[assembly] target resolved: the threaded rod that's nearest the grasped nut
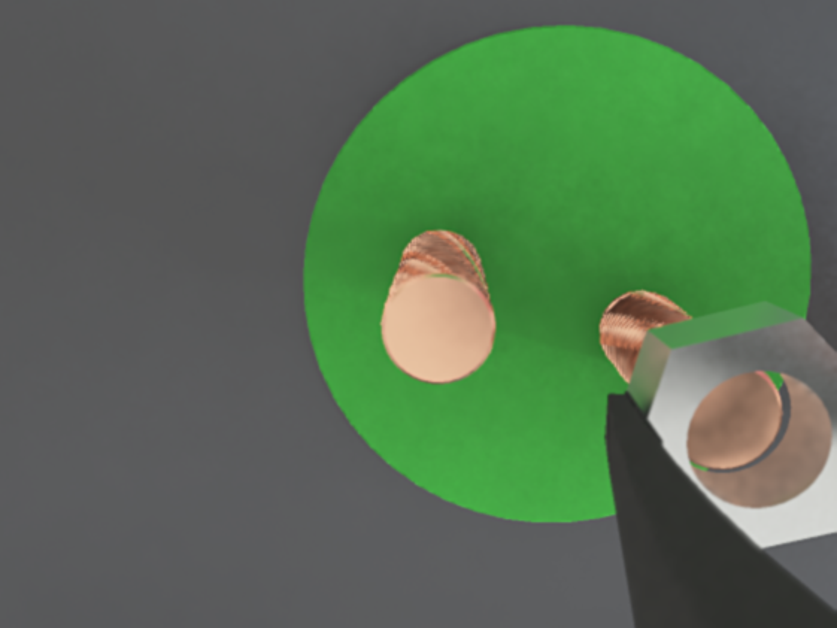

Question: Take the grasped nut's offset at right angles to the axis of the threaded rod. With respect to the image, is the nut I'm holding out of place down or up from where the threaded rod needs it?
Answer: up
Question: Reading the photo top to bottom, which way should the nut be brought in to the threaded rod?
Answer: Toward the bottom
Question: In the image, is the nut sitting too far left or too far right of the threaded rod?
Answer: Left
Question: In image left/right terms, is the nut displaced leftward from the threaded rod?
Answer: Yes
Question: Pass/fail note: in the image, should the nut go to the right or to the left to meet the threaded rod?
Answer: To the right
